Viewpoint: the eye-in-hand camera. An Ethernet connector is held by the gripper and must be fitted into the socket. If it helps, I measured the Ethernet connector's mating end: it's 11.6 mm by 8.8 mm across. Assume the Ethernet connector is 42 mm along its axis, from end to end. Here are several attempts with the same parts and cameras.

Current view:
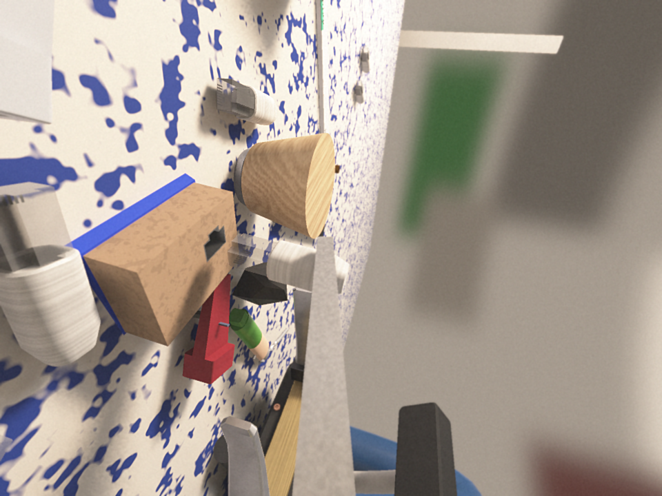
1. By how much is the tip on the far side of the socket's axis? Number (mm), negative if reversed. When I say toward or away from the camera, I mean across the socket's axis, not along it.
0

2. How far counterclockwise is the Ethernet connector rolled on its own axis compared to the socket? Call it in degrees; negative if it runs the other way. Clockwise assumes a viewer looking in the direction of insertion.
0

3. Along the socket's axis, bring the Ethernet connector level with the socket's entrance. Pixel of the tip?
[215, 243]

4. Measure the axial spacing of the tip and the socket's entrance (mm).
8 mm

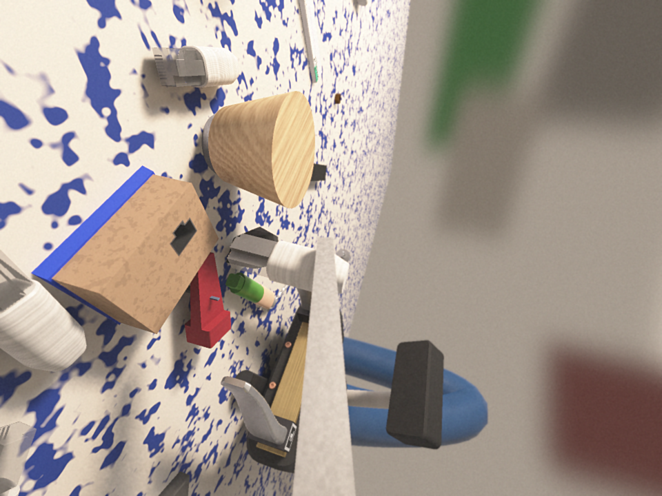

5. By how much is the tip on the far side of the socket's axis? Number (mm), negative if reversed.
0

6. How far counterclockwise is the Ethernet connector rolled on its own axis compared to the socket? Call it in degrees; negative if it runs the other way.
0

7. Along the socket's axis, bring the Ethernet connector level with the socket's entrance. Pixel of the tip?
[184, 236]

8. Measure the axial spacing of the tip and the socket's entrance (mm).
22 mm
